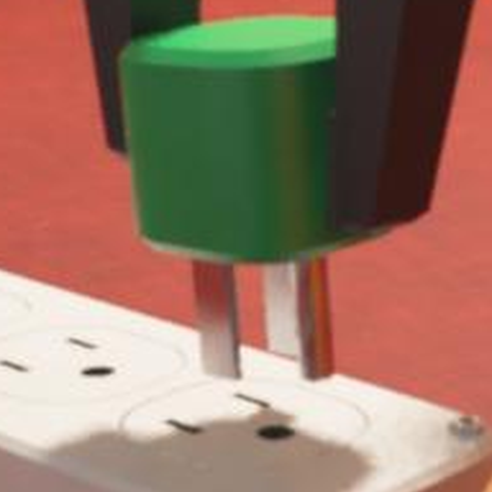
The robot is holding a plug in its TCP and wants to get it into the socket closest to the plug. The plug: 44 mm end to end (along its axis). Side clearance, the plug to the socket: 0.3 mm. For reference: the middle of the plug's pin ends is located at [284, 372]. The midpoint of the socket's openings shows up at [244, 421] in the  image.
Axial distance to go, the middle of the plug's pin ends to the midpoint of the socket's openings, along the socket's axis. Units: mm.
7 mm
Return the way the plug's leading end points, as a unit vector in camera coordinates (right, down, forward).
[0.05, 0.95, 0.30]
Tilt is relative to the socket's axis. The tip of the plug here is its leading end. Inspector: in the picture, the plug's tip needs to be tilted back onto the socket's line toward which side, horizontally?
Left
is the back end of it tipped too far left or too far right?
left
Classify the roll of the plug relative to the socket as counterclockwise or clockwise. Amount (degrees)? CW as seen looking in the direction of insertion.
0°
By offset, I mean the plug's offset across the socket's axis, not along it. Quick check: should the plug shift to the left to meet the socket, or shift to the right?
It should shift to the left.
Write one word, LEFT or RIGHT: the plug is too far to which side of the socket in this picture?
RIGHT
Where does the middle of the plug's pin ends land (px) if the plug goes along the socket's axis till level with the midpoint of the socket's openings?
[285, 422]
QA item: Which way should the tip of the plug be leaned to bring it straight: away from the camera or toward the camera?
The tip should be leaned 3° away from the camera.
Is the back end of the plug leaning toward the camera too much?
No
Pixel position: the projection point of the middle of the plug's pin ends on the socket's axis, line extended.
[242, 371]
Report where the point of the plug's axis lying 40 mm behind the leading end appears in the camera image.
[261, 67]
